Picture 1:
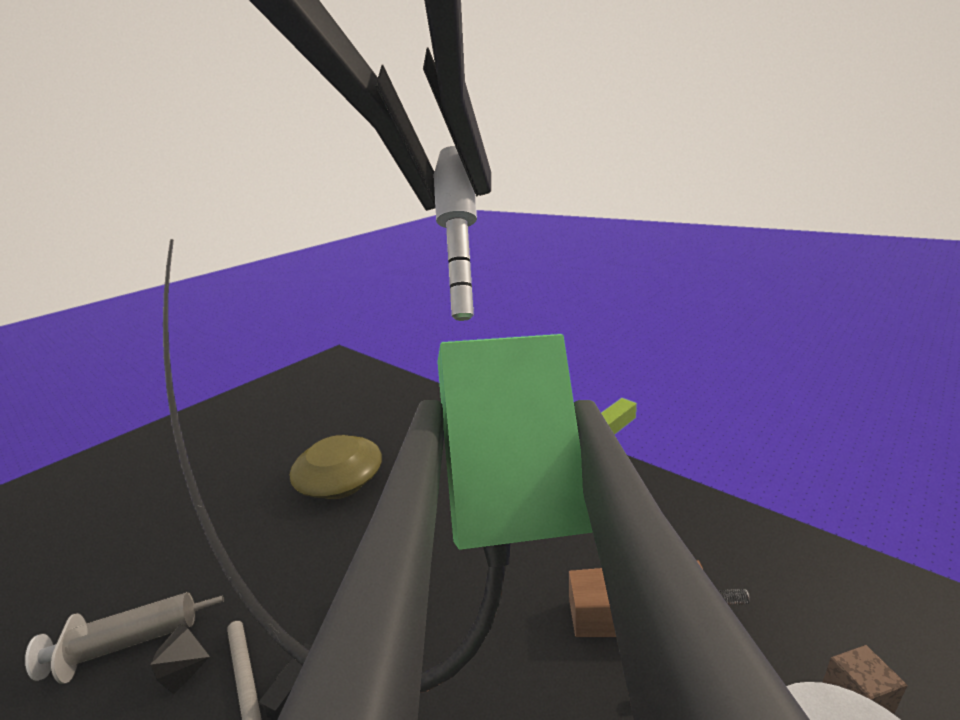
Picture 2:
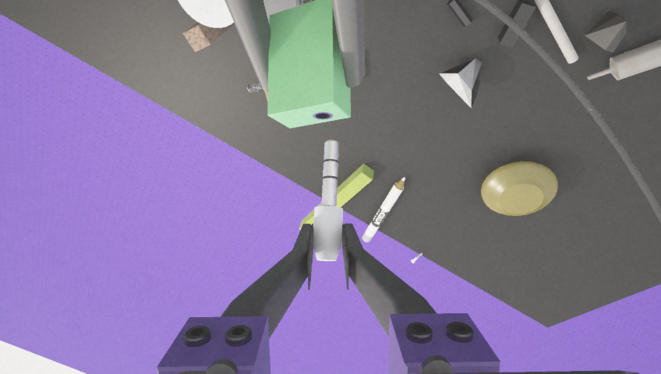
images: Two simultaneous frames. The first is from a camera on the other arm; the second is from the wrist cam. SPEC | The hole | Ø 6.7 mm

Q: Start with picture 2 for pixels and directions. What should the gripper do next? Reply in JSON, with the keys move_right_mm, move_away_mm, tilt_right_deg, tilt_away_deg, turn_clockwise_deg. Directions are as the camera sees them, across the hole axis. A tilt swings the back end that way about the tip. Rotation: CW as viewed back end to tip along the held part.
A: {"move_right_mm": -3.8, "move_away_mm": -3.3, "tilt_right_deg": 3, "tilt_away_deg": 3, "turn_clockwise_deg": 0}
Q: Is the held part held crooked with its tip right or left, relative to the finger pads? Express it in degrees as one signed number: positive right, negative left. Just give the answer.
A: 3
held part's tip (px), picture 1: x=462, y=318
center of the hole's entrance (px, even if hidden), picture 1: x=475, y=350
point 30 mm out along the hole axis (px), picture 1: x=464, y=249
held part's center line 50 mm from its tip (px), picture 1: x=452, y=158
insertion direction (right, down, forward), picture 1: [0.11, 0.97, -0.23]
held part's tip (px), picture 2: x=331, y=141
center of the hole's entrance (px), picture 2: x=322, y=115
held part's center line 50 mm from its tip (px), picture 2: x=326, y=256
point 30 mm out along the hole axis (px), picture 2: x=323, y=183
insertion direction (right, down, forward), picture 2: [-0.01, -0.98, 0.19]
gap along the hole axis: 10.7 mm
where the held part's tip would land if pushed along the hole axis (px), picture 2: x=331, y=118
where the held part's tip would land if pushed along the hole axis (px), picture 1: x=466, y=355
